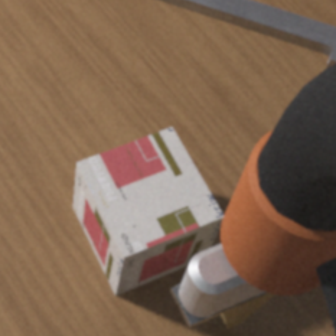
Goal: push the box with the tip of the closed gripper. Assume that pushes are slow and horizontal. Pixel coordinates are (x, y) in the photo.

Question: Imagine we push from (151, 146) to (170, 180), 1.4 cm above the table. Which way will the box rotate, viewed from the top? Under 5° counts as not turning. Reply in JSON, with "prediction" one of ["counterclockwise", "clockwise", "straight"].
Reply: {"prediction": "clockwise"}
